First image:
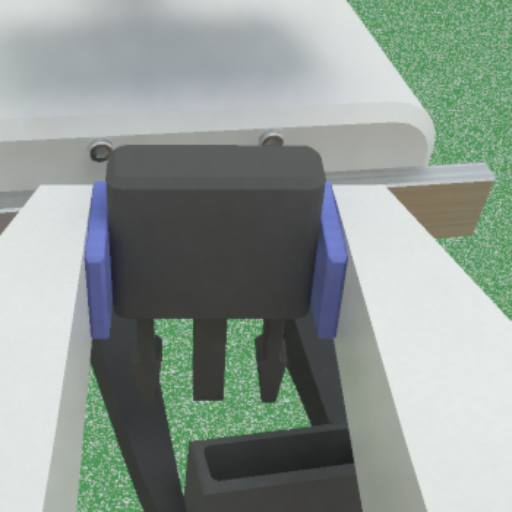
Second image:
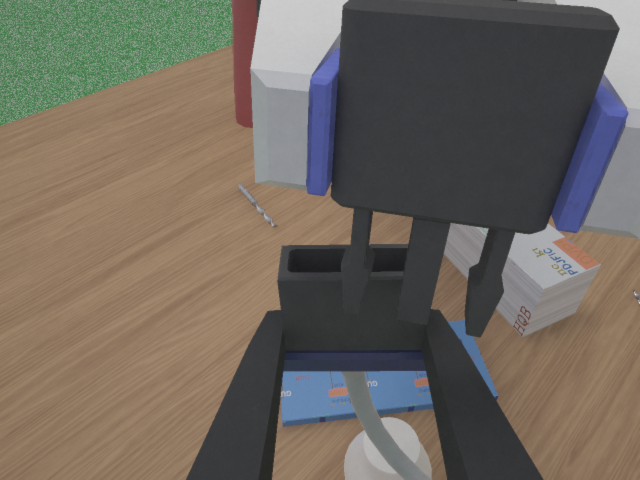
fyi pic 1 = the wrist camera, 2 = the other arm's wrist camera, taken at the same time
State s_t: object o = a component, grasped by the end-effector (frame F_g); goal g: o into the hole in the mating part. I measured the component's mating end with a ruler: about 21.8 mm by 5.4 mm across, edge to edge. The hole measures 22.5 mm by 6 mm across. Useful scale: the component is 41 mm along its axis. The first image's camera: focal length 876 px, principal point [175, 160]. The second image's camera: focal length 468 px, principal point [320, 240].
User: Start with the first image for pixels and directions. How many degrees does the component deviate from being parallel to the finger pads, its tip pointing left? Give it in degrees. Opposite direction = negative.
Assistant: 0
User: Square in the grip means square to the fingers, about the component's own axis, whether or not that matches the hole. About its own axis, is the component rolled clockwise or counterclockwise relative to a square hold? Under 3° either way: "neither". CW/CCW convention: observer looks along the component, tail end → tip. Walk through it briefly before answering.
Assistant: Across its tip, its midline runs from [140, 387] to [274, 387]
Square in the fingers, that would run from [140, 387] to [274, 387]
So it's rolled about 0°
Answer: neither
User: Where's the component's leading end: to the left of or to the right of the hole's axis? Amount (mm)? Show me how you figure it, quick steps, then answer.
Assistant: Tip at [207, 387], hole at [286, 453]
Gap along the axis ≈ 0.9 mm
Pushed straight in, it lands at [207, 392]
Its miss has a component of 87.1 px left
Scale that way ≈ 7.11 px/mm
Offset = 87.1 / 7.11 = 12.3 mm
Answer: 12.3 mm left
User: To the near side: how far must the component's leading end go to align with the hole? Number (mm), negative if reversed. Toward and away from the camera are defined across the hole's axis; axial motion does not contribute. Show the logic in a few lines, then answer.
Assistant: The first image: tip at [207, 387], hole at [286, 453]
The second image: tip at [412, 312], hole at [353, 259]
Let g be the gap along the axis, d the offset away from the first image's camera, and s the offset to the right in the first image
s ≈ -12.2 mm
In the first image it looks 6.5 mm out along the axis: 0.68 g + 0.73 d + 0.05 s = 6.5
In the second image it looks -7.6 mm out along the axis: 0.75 g - 0.63 d + 0.21 s = -7.6
Solving: g = 0.8 mm, d = 9.0 mm
Answer: +9.0
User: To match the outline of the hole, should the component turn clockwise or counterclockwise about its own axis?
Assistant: counterclockwise
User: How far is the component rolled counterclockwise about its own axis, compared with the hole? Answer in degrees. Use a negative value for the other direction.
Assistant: -11
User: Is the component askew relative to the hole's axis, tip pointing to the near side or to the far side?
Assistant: far side
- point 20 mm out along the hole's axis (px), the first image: [305, 342]
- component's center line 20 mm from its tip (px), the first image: [210, 289]
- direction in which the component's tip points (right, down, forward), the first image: [0.00, 0.81, 0.59]
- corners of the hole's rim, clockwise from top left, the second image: [289, 249], [417, 247], [422, 271], [286, 272]
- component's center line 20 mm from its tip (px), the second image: [436, 192]
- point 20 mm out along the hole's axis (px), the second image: [355, 156]
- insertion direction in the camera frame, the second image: [0.03, 0.77, 0.63]
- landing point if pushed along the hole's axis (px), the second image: [411, 316]
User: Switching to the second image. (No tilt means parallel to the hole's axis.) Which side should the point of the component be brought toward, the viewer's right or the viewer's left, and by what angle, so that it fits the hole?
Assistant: The viewer's right, 4°
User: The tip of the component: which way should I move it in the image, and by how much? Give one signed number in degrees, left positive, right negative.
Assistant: -4°
